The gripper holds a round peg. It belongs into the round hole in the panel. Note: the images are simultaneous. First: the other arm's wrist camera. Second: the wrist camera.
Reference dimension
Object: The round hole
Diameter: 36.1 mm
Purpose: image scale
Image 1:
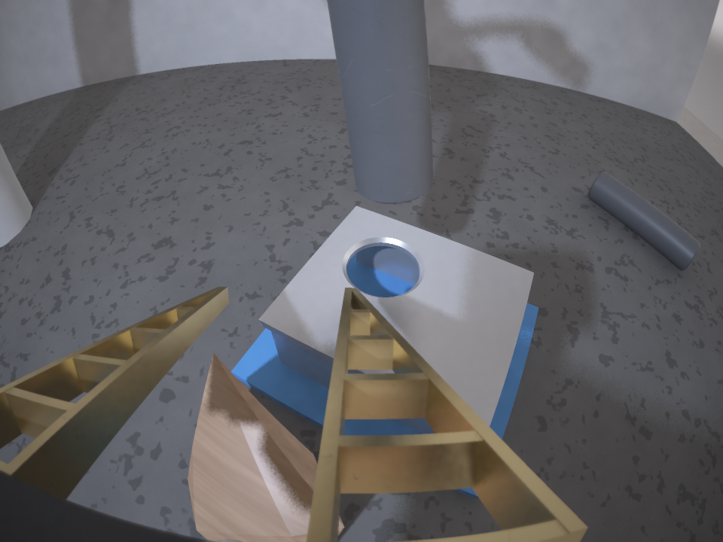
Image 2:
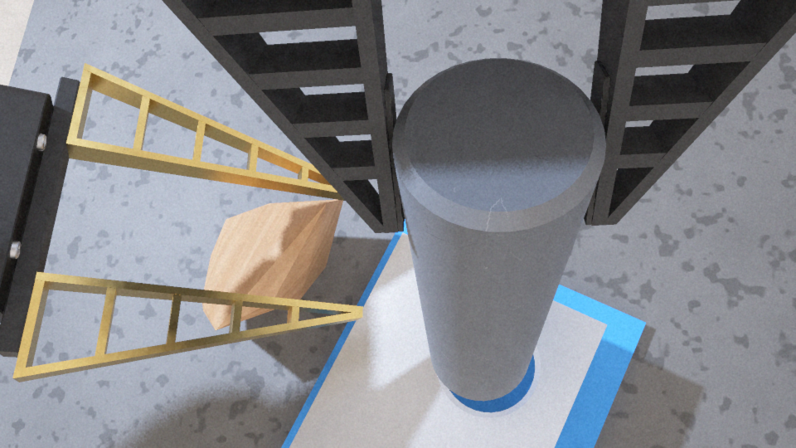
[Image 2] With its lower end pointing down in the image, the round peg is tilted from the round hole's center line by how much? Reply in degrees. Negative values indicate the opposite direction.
9
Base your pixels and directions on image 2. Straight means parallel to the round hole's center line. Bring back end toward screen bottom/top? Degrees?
Toward screen bottom, 9°
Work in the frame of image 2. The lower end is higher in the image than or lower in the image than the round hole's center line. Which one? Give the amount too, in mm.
lower, 1 mm
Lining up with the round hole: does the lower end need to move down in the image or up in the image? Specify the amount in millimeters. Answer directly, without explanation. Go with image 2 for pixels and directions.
up, 1 mm
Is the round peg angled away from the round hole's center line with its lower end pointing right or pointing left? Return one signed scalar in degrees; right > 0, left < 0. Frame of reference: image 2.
-5
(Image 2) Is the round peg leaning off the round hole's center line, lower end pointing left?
yes
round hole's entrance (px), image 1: (383,265)
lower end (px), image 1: (394,185)
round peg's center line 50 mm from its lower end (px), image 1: (382,61)
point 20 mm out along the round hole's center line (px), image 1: (386,234)
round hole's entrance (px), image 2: (487,363)
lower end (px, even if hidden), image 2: (479,352)
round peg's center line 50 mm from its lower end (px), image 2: (484,295)
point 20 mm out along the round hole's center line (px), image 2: (484,357)
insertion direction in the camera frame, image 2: [0.19, 0.32, 0.93]
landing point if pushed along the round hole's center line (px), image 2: (487,366)
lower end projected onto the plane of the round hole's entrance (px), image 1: (386,265)
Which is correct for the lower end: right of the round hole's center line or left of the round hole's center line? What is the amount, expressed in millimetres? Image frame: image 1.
right, 1 mm
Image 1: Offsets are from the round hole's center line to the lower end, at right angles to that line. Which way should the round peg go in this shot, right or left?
It should go left.
